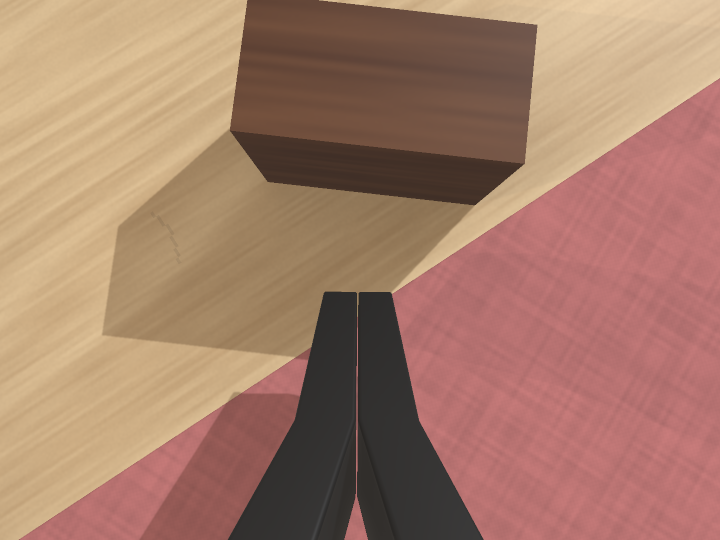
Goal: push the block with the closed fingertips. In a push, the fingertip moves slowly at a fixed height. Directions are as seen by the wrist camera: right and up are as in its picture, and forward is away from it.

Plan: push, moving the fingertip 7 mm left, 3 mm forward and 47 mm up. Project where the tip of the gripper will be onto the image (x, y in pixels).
(321, 77)

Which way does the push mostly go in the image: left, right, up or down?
up

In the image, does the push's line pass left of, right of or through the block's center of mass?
Left of it

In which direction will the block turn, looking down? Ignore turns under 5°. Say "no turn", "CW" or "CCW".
CW

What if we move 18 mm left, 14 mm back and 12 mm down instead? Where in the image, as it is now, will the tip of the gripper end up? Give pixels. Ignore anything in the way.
(235, 421)

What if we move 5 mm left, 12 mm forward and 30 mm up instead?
(333, 177)

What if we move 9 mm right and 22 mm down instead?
(405, 451)
